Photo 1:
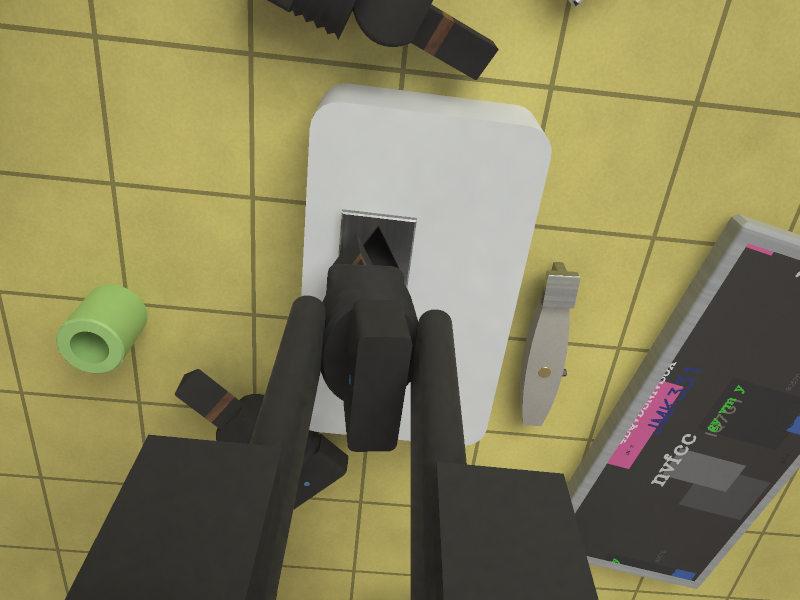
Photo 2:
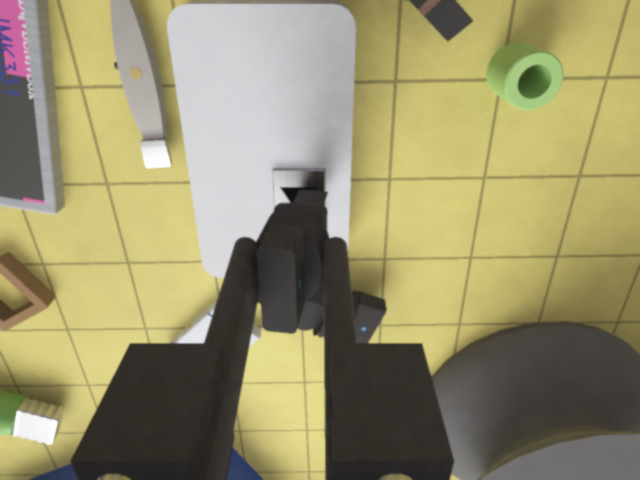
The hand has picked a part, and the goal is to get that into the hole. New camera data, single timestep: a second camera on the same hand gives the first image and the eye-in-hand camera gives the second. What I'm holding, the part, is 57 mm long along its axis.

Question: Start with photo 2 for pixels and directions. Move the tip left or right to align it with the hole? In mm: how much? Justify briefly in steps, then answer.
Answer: Tip at (313, 198), hole at (299, 197)
Gap along the axis ≈ 0.9 mm
Pushed straight in, it lands at (314, 197)
Its miss has a component of 14.6 px right
Scale that way ≈ 2.84 px/mm
Offset = 14.6 / 2.84 = 5.1 mm
So: Left, 5.1 mm
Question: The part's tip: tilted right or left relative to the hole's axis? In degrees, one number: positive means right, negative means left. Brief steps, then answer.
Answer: Tip at (313, 198)
50 mm back along its center line: (283, 278)
If it were straight, that would be at (311, 280)
The difference has a component of 28.5 px left
At about 3.86 px/mm, that's 28.5 / 3.86 = 7.4 mm
Its tail end leans asin(7.4 / 50) = 9° that way, so its tip points right
So: 9
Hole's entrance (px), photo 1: (375, 254)
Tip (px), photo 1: (354, 253)
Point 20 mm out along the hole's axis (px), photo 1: (371, 293)
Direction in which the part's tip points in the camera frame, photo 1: [-0.15, -0.52, 0.84]
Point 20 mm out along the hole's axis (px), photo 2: (296, 223)
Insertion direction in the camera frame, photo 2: [0.00, -0.50, 0.86]
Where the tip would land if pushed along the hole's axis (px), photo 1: (354, 252)
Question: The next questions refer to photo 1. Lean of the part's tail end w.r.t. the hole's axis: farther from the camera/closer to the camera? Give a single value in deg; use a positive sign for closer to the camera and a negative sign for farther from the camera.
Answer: 0
